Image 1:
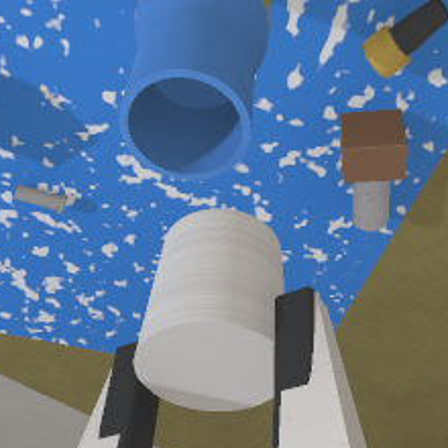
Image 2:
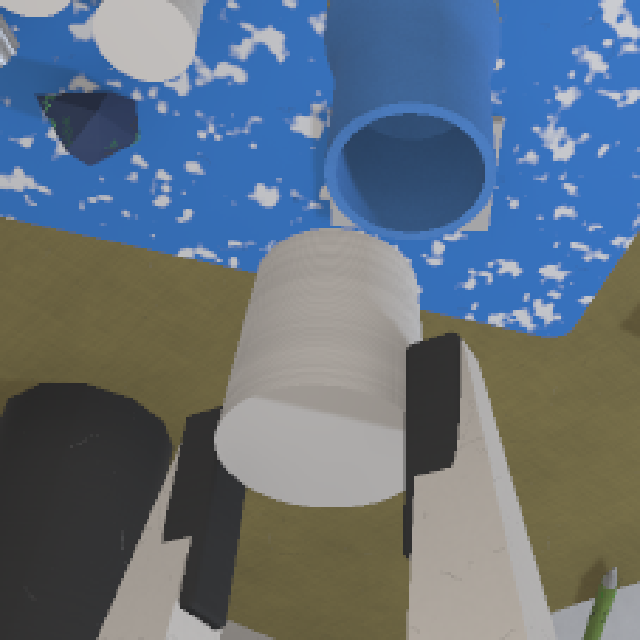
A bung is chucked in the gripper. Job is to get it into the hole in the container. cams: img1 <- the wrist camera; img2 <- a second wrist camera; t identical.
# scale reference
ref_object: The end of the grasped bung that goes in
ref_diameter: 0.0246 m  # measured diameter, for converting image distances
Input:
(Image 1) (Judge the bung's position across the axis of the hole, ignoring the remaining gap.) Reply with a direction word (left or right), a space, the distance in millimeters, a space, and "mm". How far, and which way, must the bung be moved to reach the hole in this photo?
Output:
left 11.0 mm

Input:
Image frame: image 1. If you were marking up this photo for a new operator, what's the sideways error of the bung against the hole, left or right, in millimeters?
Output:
Right, 11.0 mm

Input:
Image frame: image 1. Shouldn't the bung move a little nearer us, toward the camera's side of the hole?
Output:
Yes

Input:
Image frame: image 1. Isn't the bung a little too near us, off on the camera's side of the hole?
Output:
No

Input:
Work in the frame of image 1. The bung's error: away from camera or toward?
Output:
Away from the camera.
